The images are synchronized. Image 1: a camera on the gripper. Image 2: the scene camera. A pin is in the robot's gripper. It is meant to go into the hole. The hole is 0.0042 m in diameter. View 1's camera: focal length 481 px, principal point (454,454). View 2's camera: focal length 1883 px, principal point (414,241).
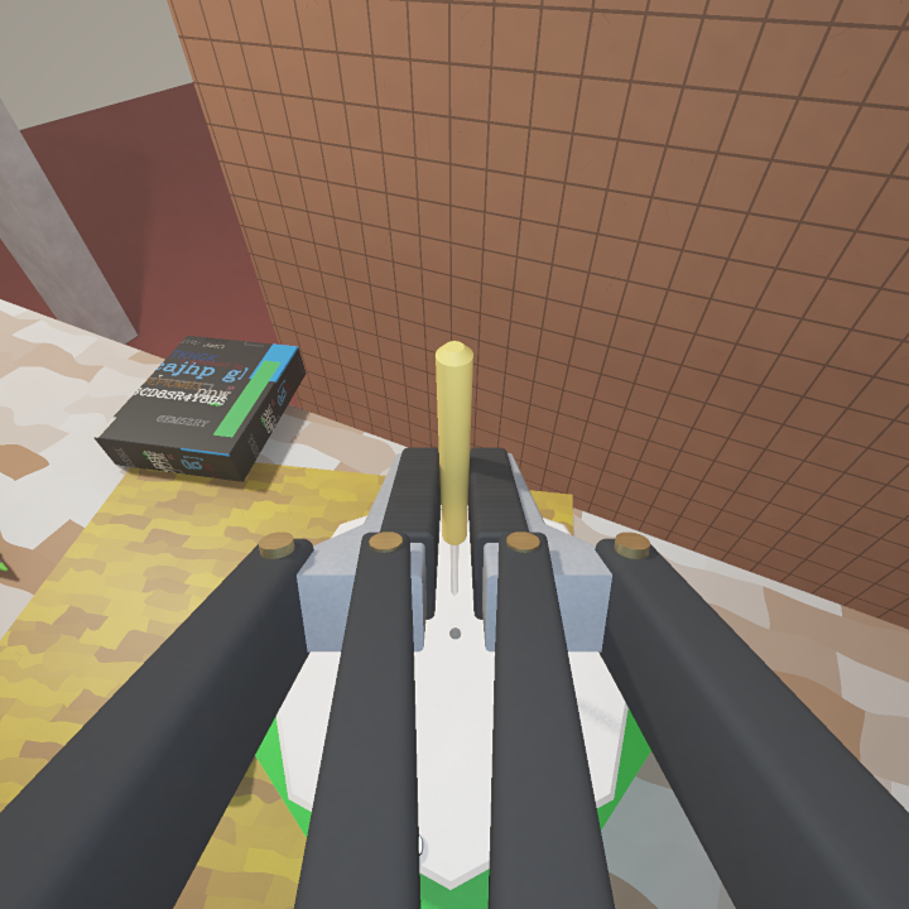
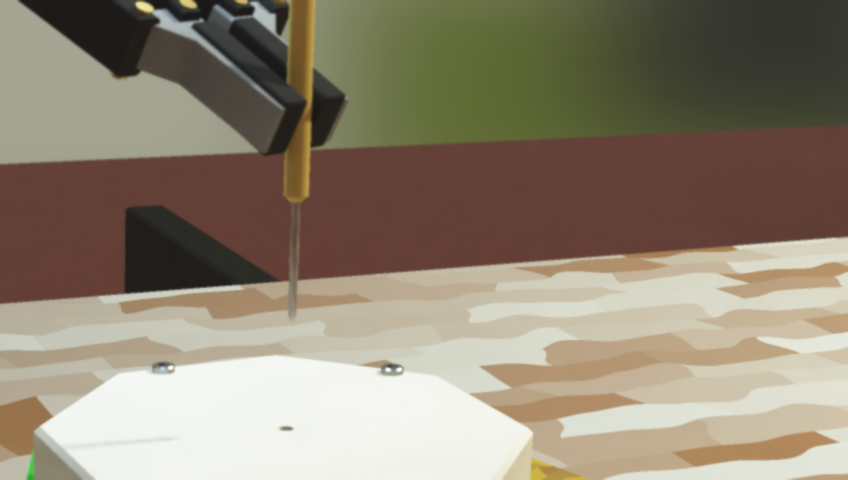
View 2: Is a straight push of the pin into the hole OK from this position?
Yes. It's lined up and straight, so push it straight in.
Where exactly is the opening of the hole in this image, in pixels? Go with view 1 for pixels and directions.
(455,633)
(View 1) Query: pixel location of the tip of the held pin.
(454,595)
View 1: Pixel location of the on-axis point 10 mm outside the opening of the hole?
(455,621)
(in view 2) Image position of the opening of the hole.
(286,428)
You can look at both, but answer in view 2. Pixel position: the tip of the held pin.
(291,326)
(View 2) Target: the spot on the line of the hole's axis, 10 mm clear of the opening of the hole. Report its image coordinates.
(287,391)
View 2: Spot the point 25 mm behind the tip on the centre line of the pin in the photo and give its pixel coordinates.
(294,230)
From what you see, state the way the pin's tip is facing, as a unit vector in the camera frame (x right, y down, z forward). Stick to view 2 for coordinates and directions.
[-0.05, 0.97, 0.23]
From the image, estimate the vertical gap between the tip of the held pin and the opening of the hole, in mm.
27.7
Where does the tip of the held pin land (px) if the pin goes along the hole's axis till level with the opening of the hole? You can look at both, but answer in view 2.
(288,428)
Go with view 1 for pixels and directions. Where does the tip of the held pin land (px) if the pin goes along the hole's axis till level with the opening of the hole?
(454,631)
